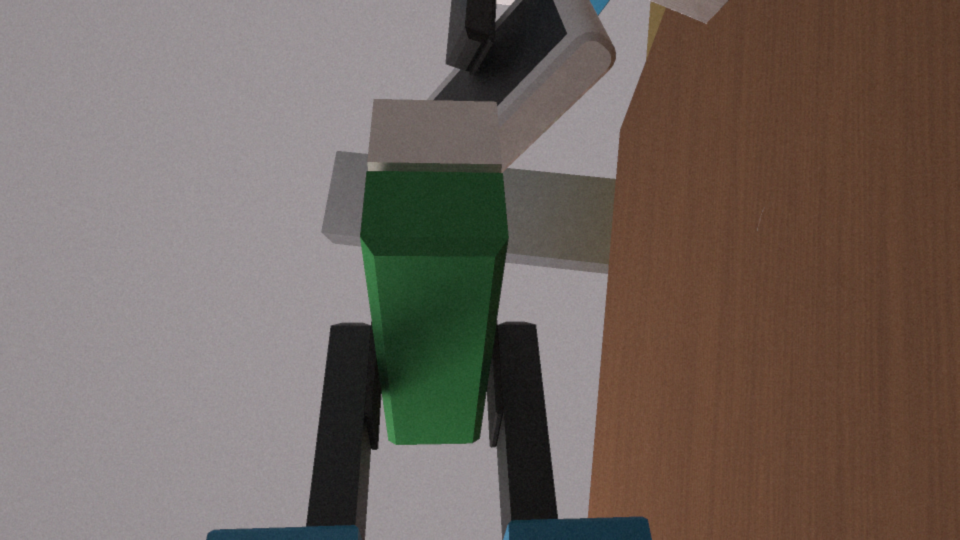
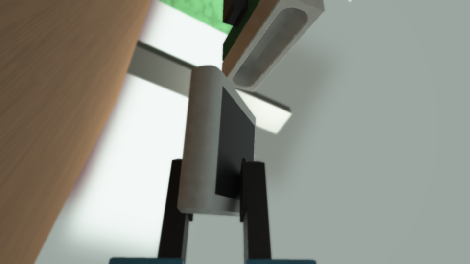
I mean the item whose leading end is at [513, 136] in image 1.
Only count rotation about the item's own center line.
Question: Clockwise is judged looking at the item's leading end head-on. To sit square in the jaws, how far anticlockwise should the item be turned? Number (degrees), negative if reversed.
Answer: +20
